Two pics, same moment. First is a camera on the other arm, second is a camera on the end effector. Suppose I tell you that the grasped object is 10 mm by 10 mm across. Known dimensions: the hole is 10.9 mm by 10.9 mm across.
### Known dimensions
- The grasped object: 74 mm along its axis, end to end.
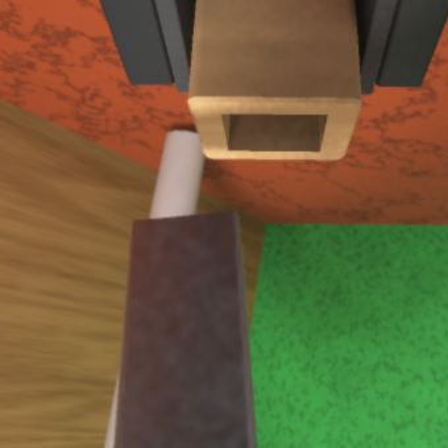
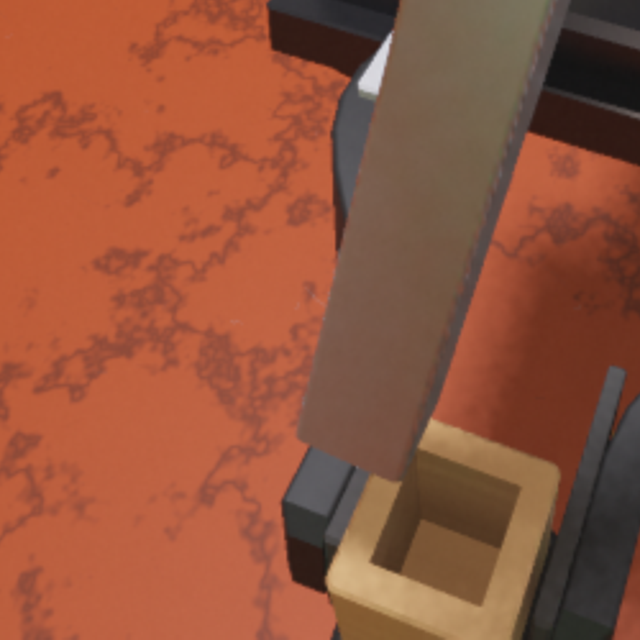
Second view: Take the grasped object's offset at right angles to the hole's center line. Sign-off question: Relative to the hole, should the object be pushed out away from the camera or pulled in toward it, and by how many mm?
In toward the camera, 5.8 mm

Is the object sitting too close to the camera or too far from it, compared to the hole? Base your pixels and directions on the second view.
Too far

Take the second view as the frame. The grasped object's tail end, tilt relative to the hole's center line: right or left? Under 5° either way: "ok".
Right

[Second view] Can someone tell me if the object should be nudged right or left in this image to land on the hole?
It should be nudged right.

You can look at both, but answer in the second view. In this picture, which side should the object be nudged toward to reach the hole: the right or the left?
It should be nudged toward the right.

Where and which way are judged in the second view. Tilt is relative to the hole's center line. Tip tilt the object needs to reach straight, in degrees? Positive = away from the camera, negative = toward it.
+14°

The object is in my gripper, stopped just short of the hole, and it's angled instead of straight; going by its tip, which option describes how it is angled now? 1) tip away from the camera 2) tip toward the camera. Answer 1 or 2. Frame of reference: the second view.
2

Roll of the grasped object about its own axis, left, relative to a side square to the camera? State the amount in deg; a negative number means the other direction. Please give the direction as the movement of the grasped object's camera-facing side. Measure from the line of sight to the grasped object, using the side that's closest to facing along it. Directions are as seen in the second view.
10
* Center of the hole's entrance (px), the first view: (274, 134)
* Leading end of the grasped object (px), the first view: (190, 243)
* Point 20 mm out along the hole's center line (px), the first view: (272, 329)
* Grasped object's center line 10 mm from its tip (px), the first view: (191, 347)
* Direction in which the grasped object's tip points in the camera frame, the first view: [-0.10, -0.70, 0.70]
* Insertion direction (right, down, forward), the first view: [0.02, -0.90, 0.44]
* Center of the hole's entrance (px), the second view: (447, 523)
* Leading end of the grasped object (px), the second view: (369, 416)
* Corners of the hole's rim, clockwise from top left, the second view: (416, 447), (521, 486), (481, 607), (368, 562)
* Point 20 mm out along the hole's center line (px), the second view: (445, 437)
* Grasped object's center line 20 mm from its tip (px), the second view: (416, 252)
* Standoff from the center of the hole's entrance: 12.5 mm
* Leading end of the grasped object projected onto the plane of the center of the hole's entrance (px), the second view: (376, 470)
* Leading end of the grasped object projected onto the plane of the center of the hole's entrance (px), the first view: (198, 125)

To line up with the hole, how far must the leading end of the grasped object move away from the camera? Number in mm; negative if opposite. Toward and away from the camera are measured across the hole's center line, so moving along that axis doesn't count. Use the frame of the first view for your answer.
1.6

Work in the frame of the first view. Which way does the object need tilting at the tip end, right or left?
Right

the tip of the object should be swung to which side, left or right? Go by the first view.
right
